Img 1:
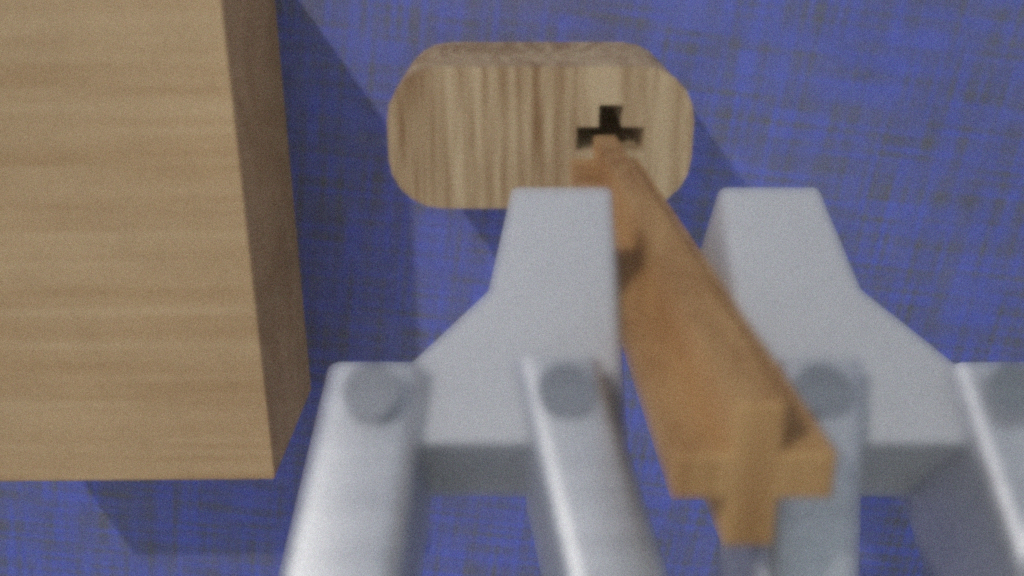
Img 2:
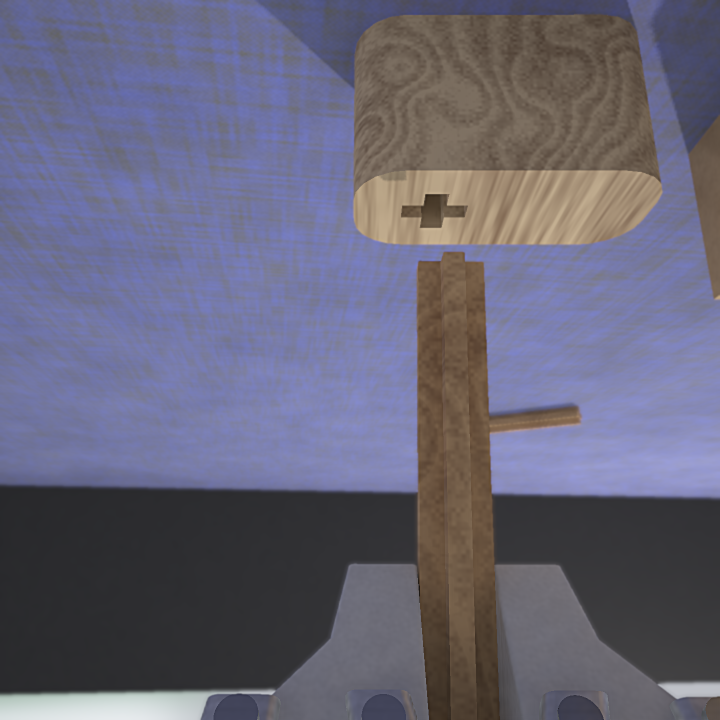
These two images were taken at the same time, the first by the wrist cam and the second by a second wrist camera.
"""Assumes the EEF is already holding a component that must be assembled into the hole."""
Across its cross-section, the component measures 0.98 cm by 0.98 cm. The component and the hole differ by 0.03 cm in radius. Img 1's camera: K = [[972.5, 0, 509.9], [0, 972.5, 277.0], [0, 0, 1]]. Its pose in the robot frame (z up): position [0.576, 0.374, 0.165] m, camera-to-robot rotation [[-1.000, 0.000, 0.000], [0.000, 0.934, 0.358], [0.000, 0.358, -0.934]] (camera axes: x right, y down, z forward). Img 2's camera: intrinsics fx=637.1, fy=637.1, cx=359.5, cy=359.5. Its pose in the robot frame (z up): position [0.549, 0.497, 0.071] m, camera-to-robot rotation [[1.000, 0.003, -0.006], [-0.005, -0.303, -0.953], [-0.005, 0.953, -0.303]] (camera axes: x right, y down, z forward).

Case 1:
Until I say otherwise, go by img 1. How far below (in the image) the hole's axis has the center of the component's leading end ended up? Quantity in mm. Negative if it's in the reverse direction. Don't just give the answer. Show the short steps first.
Leading end at [603, 169], hole at [609, 138]
Gap along the axis ≈ 10.3 mm
Pushed straight in, it lands at [597, 152]
Its miss has a component of 13.5 px toward the bottom of the picture
Scale that way ≈ 6.38 px/mm
Offset = 13.5 / 6.38 = 2.1 mm
So: 2.1

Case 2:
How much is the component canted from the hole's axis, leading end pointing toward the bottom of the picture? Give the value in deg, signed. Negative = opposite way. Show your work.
Leading end at [603, 169]
50 mm back along its center line: [658, 280]
If it were straight, that would be at [649, 300]
The difference has a component of 19.2 px toward the top of the picture
At about 9.67 px/mm, that's 19.2 / 9.67 = 2.0 mm
Its rear end leans asin(2.0 / 50) = 2° that way, so its leading end points toward the bottom of the picture
So: 2

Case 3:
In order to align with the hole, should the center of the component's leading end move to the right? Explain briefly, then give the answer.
Leading end at [603, 169], hole at [609, 138]
Gap along the axis ≈ 10.3 mm
Pushed straight in, it lands at [597, 152]
Its miss has a component of 12.0 px to the left
Scale that way ≈ 6.49 px/mm
Offset = 12.0 / 6.49 = 1.8 mm
So: yes

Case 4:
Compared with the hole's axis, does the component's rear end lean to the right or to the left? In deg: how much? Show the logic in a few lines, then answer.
Leading end at [603, 169]
50 mm back along its center line: [658, 280]
If it were straight, that would be at [649, 300]
The difference has a component of 7.8 px to the right
At about 10.39 px/mm, that's 7.8 / 10.39 = 0.8 mm
Its rear end leans asin(0.8 / 50) = 1° that way, so its leading end points to the left
So: right, 1°
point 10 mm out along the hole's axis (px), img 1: [616, 154]
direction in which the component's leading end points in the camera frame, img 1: [-0.02, -0.32, 0.95]
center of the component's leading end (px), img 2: [449, 264]
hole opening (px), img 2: [433, 211]
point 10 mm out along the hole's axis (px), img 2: [435, 268]
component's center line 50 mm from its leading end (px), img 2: [456, 620]
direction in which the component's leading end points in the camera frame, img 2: [0.02, -0.96, 0.26]
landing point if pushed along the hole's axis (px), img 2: [447, 204]
